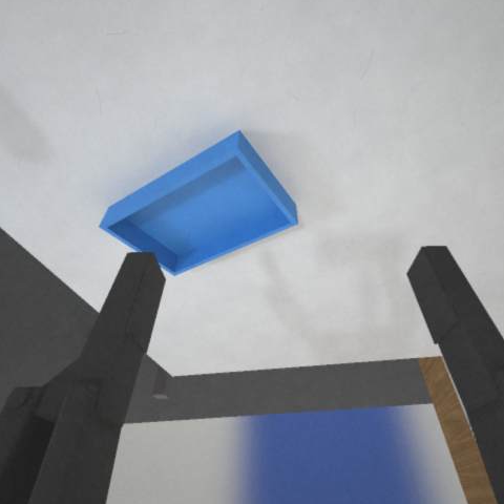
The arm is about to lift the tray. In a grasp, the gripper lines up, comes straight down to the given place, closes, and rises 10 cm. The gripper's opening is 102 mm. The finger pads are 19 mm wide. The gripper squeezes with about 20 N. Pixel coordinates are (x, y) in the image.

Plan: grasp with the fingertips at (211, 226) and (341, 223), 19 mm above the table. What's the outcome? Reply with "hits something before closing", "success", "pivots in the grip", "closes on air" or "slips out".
success
